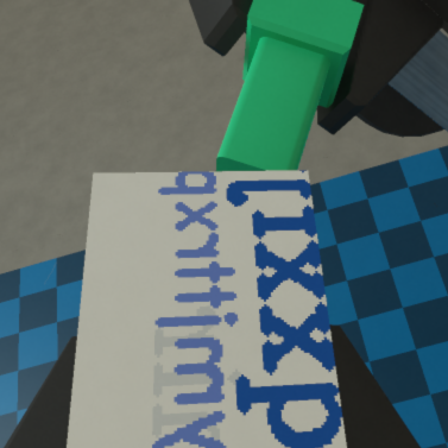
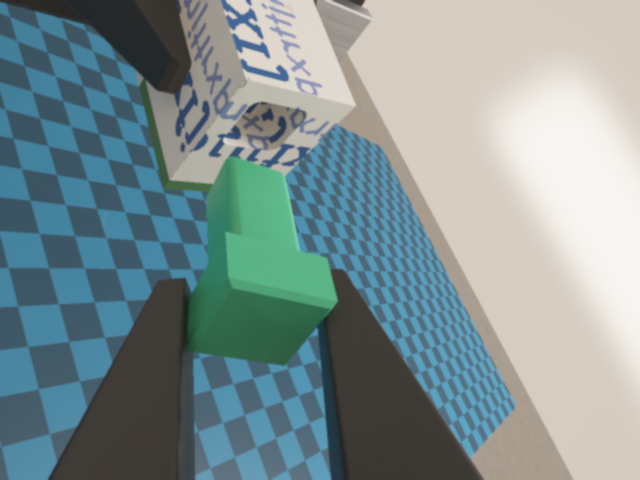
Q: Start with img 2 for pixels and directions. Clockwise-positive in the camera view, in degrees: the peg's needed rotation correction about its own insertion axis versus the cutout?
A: 4°
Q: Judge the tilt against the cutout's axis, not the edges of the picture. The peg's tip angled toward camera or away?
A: away
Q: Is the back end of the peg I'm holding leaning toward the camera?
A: Yes.
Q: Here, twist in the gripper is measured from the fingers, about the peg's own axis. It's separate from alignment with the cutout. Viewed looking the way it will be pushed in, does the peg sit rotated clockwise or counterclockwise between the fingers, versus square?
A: clockwise
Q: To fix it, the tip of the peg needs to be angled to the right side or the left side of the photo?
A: It needs to be angled to the left side.
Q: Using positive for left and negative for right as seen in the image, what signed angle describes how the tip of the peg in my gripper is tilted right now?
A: -5°
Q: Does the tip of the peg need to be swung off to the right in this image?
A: No.
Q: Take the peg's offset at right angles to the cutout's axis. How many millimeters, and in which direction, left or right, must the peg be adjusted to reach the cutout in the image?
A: 8.1 mm, right
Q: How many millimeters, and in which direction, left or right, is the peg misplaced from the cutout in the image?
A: 8.1 mm, left
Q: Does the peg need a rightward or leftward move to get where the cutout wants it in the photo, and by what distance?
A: Rightward, 8.1 mm
